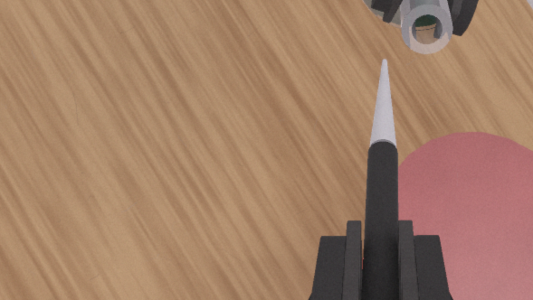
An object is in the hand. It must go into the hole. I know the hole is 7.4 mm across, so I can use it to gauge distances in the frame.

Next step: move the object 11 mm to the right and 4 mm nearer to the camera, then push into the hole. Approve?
No. Tilt the object's tail end 6° nearer to the camera, pivoting on its tip. Then make that move, and guide it straight in.
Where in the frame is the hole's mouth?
(427, 29)
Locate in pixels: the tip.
(384, 61)
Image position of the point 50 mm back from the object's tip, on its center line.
(382, 194)
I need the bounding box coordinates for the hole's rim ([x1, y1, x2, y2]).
[411, 14, 442, 44]
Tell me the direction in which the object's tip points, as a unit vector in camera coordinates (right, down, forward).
[0.04, -0.65, 0.76]
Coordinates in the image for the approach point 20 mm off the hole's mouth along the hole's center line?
(431, 61)
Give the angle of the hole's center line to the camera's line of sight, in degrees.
20°
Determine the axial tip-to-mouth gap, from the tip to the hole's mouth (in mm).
7 mm
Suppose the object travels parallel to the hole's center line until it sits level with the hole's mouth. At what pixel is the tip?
(384, 49)
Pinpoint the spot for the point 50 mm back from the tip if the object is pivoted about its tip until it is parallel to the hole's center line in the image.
(385, 168)
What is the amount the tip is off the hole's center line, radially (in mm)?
11 mm
